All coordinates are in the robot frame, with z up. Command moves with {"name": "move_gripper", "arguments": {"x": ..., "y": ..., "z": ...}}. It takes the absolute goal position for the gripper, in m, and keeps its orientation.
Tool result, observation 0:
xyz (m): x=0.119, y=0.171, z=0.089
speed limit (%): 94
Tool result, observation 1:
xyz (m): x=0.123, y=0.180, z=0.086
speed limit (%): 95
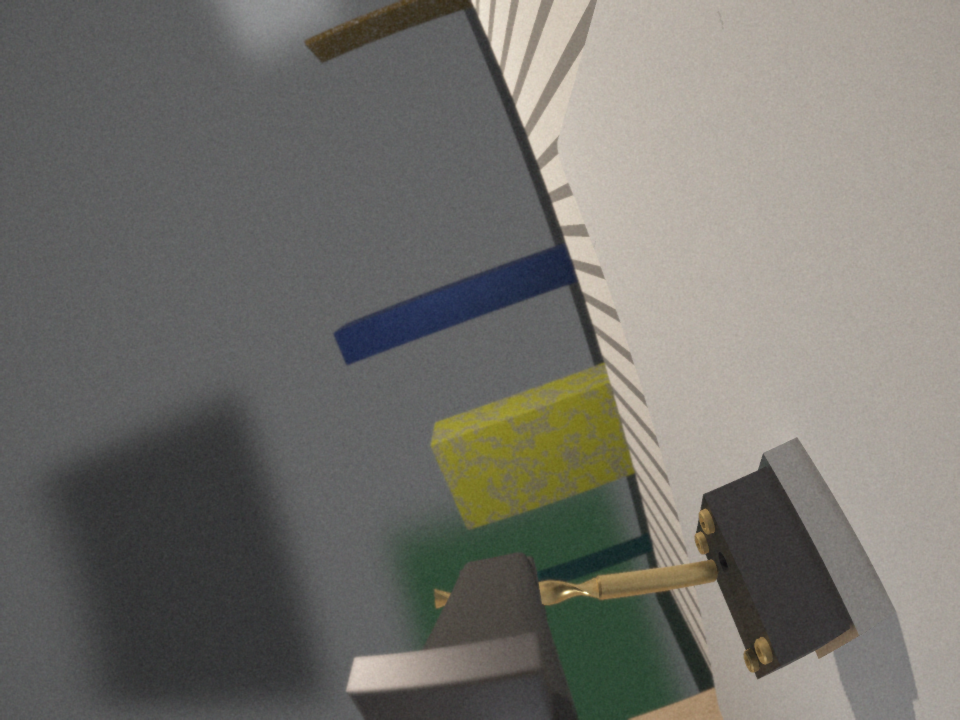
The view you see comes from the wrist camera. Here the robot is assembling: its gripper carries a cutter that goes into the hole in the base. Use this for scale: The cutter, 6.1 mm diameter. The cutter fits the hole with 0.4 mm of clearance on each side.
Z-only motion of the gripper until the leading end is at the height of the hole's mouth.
{"name": "move_gripper", "arguments": {"x": 0.123, "y": 0.180, "z": 0.083}}
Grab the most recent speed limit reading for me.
95%
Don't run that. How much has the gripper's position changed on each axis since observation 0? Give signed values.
x=0.004, y=0.009, z=-0.003
